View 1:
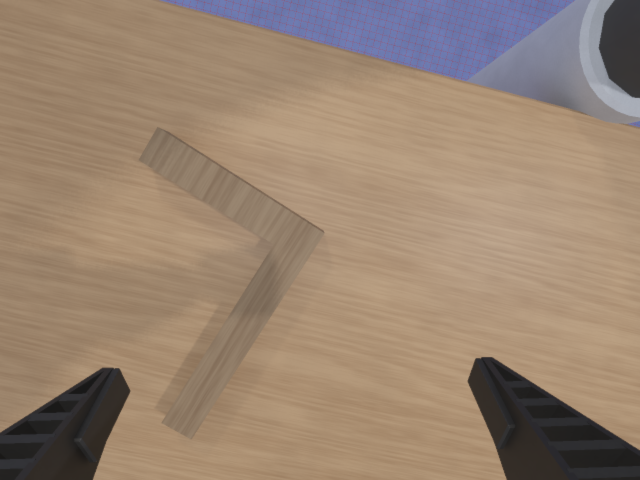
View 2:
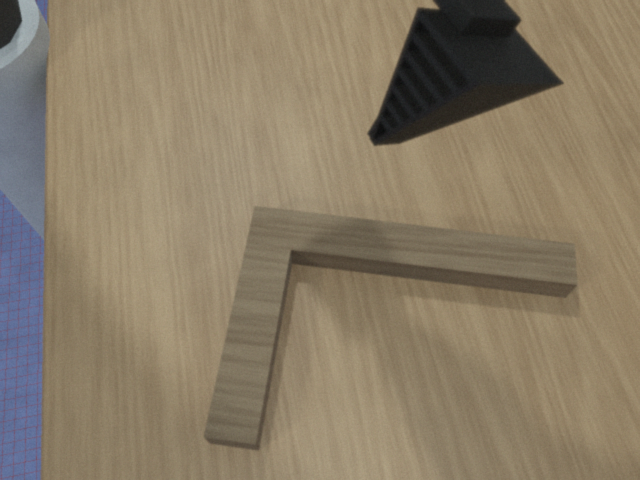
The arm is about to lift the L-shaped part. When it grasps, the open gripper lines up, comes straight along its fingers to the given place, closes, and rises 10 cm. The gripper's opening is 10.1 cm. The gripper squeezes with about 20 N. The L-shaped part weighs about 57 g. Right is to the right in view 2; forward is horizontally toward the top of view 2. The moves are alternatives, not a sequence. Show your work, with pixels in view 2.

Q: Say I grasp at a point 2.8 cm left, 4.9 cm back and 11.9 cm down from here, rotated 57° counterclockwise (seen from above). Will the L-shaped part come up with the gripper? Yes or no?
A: Open fingertips: [153, 282] and [358, 305]
Their height above the table: 1.3 cm
Way in: clear.
The fingers overlap it by 0.6 cm from their tips.
Width at the pads: 2.2 cm
Once gripped, the pads press on it head-on.
Weight: about 57 g
Center of mass: [353, 282]
The pads can hold that.
Answer: Yes

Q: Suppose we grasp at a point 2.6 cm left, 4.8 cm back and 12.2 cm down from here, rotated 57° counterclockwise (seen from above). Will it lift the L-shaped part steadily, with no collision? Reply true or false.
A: Open fingertips: [161, 282] and [364, 305]
Their height above the table: 1.0 cm
Way in: clear.
The fingers overlap it by 0.9 cm from their tips.
Width at the pads: 2.2 cm
Once gripped, the pads press on it head-on.
Weight: about 57 g
Center of mass: [353, 282]
The pads can hold that.
Answer: true
